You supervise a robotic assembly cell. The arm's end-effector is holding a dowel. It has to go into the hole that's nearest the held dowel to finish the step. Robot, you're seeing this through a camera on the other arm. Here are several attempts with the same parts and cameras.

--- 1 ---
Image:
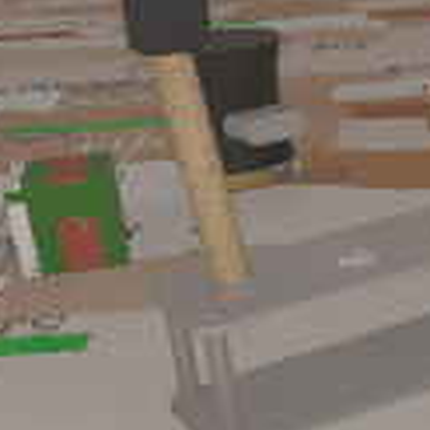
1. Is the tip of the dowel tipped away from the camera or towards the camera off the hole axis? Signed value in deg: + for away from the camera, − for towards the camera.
-17
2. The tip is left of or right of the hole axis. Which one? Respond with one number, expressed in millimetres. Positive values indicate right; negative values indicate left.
-0.7
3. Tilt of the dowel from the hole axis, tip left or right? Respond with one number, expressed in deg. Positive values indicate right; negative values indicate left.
6
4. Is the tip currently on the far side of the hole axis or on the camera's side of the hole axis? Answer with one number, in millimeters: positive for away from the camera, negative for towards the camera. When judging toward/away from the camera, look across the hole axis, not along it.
2.0
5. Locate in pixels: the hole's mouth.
(237, 289)
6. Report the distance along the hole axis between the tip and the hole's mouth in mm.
1.6 mm

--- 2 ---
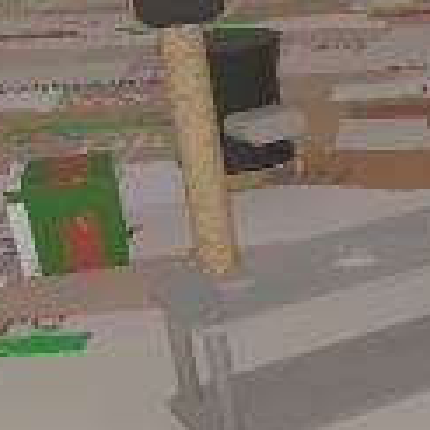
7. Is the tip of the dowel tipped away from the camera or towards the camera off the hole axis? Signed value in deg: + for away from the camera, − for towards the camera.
0
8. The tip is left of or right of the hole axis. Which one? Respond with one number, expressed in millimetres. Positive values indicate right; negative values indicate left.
-3.1
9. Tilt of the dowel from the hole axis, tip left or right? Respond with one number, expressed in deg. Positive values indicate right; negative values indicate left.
0
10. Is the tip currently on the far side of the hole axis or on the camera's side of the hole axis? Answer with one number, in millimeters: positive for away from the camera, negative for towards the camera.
-0.4
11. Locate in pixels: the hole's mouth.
(237, 289)
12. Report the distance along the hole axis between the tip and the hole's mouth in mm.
6.1 mm

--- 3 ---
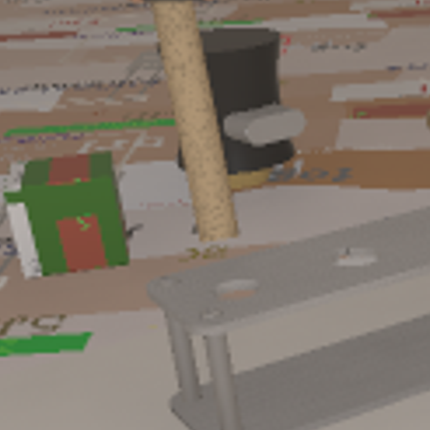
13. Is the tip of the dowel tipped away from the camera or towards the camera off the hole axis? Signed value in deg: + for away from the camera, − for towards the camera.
-19
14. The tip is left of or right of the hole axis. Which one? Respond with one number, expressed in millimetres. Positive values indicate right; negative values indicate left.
-2.0
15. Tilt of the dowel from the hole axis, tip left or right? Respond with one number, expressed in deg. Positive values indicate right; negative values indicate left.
2
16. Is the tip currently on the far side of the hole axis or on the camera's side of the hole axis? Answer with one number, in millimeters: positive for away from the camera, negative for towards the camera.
10.5
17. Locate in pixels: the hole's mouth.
(237, 289)
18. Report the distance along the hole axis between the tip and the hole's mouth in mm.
8.6 mm

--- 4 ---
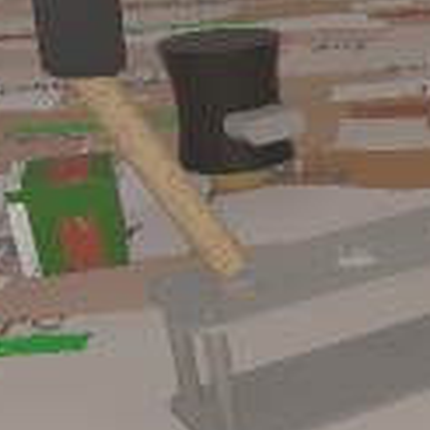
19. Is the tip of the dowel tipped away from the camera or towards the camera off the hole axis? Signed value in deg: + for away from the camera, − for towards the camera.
-20
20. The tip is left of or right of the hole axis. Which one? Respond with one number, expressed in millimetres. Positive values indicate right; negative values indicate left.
0.3
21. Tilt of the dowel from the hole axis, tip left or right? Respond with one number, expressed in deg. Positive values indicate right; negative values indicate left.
28
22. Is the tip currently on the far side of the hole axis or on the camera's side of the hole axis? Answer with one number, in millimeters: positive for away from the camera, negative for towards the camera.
1.5
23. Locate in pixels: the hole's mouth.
(237, 289)
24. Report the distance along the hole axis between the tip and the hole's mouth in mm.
3.4 mm

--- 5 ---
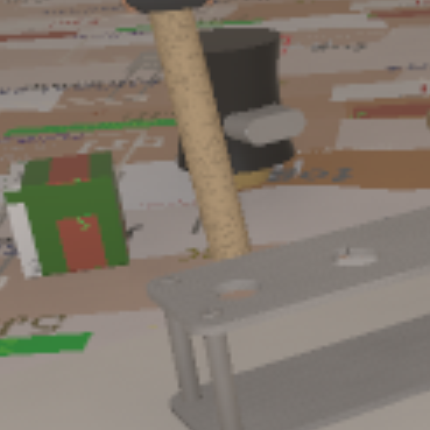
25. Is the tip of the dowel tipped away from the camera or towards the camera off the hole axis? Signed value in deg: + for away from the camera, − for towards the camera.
-10
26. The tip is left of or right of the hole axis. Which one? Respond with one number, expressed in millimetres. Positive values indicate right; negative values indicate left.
0.0
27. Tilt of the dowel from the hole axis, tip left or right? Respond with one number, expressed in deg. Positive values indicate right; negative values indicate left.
5
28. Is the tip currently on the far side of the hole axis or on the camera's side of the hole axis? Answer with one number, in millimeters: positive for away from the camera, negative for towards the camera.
-0.2
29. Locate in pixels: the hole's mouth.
(237, 289)
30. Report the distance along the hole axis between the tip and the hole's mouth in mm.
8.5 mm

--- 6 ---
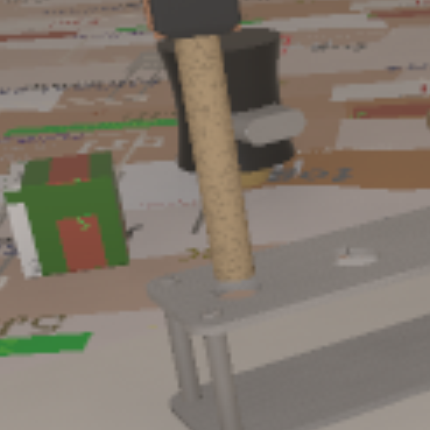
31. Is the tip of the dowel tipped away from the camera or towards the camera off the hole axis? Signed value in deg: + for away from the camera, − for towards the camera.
0
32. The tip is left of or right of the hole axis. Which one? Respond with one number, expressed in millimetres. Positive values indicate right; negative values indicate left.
0.0
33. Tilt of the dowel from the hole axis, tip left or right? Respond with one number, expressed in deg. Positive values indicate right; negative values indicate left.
0
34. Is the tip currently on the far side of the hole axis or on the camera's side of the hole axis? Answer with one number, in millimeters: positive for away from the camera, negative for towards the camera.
0.0
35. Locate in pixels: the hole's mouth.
(237, 289)
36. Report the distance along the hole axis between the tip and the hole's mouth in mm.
3.6 mm

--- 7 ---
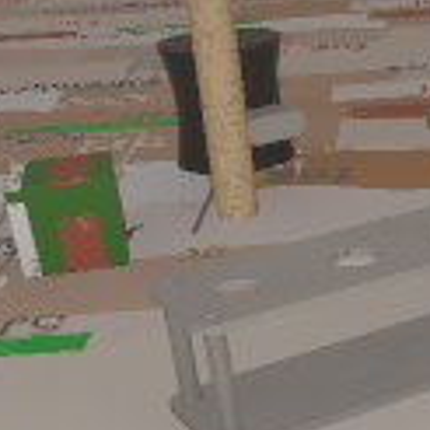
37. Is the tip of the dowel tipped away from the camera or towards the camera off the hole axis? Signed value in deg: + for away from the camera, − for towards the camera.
-5
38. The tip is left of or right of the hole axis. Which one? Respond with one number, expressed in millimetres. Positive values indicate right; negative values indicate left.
2.8
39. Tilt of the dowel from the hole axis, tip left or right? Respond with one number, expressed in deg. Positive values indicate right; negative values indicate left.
-1
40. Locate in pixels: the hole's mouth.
(237, 289)
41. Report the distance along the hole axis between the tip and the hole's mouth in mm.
17.4 mm

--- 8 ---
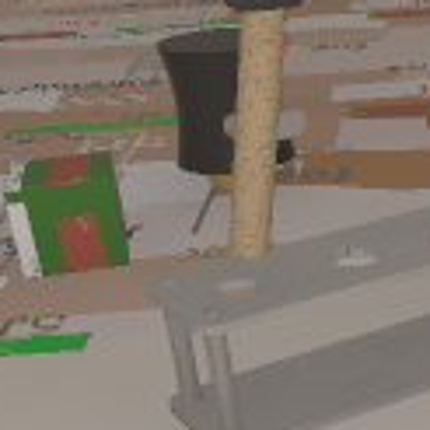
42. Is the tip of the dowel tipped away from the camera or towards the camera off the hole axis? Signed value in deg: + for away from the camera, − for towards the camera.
-1
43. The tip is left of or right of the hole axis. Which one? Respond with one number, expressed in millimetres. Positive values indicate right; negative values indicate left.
4.0
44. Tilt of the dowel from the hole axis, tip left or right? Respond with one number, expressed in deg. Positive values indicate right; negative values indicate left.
-12
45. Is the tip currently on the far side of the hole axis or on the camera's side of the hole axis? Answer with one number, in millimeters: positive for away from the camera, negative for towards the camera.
1.0
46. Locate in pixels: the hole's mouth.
(237, 289)
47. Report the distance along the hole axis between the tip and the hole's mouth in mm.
8.2 mm
